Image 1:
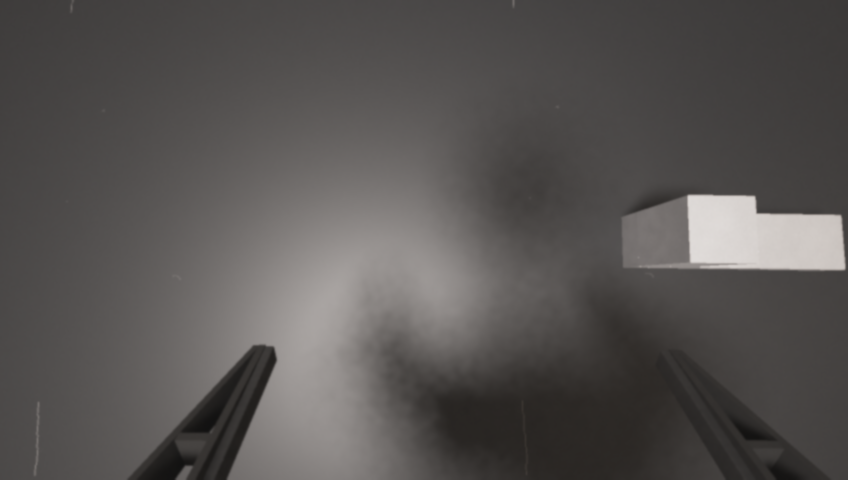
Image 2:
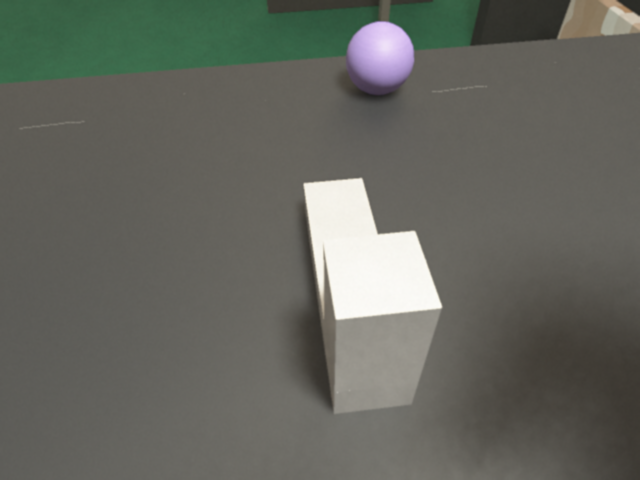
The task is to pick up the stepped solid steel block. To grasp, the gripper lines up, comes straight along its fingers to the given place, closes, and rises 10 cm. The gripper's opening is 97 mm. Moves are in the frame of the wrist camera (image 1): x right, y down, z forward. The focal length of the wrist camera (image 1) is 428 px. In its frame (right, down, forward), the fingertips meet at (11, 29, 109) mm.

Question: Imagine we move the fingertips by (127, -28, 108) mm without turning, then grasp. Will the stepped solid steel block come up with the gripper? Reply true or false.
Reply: true

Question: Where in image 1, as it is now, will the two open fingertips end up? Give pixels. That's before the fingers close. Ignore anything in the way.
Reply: (599, 242) and (791, 244)

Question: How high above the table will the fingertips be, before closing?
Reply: 25 mm
